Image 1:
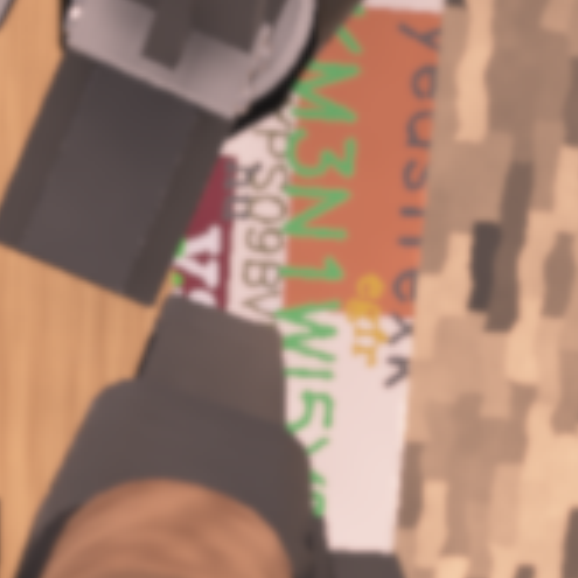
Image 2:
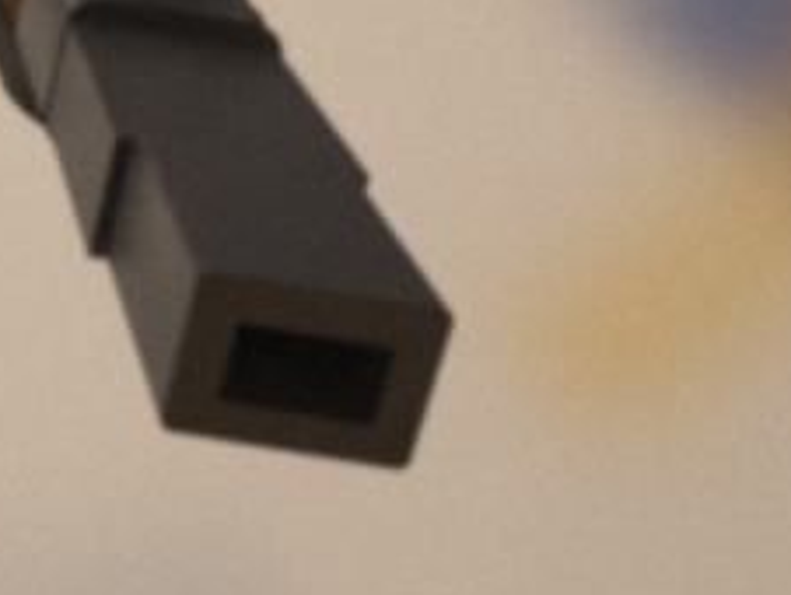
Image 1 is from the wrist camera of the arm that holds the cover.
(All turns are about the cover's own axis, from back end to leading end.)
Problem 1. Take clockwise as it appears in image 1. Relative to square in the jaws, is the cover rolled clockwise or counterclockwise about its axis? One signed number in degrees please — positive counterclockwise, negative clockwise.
-17
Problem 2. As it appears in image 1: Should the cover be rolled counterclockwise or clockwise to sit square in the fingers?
Counterclockwise
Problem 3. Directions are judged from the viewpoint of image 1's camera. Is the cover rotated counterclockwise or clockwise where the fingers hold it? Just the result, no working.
Clockwise
